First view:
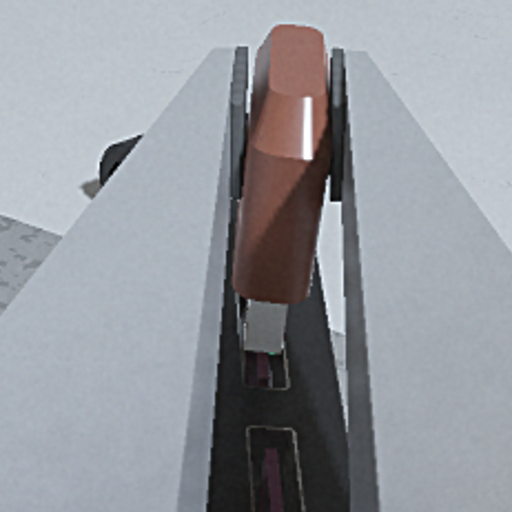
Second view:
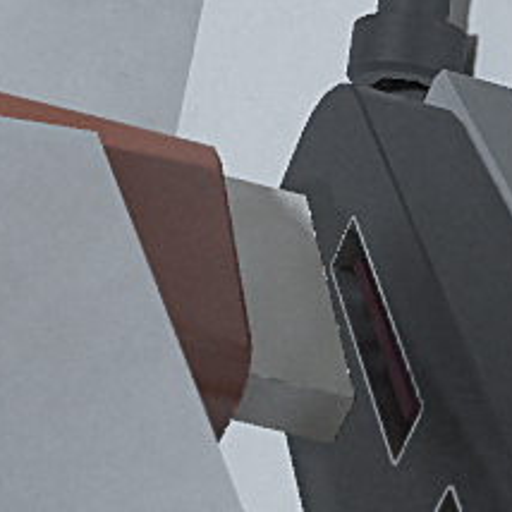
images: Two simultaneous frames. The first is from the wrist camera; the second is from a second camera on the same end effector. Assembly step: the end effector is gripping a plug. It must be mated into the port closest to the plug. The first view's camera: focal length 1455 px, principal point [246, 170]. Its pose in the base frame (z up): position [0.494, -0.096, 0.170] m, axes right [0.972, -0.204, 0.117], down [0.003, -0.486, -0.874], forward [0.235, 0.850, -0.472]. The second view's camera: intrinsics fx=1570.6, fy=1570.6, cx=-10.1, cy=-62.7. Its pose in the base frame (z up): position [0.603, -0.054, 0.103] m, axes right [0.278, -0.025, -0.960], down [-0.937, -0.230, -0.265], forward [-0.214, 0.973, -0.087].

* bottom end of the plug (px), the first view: [264, 296]
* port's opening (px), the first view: [260, 327]
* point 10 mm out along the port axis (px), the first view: [268, 272]
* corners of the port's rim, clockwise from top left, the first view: [236, 273], [274, 276], [287, 388], [245, 385]
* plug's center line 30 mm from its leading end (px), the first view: [288, 119]
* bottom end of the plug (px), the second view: [319, 310]
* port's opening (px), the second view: [372, 330]
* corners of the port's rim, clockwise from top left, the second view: [353, 217], [422, 408], [395, 464], [331, 266]
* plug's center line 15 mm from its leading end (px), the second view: [166, 272]
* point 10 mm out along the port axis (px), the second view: [270, 303]
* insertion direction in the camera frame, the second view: [0.96, 0.26, 0.09]
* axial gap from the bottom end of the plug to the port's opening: 5.0 mm
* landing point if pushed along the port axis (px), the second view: [370, 323]
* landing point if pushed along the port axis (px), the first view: [260, 324]

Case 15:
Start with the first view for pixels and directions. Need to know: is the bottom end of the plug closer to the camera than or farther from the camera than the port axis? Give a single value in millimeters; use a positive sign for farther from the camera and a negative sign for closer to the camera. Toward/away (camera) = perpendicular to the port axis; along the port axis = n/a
0.9

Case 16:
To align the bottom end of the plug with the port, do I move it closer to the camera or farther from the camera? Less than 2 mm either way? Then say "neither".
neither

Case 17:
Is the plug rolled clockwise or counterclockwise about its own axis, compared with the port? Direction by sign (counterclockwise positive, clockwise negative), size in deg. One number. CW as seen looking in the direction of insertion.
-5

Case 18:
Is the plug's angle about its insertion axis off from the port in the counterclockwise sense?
No.

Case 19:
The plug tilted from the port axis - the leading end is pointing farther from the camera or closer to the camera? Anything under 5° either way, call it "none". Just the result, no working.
none

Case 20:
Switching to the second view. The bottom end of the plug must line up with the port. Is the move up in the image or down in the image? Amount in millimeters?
down, 0.5 mm

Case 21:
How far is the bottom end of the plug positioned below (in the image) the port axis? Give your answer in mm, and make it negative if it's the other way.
-0.5

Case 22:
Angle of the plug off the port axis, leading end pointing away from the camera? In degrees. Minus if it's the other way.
0

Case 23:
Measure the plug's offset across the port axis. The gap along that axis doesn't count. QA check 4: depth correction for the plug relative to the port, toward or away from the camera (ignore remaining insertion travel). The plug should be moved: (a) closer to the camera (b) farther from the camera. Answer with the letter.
a
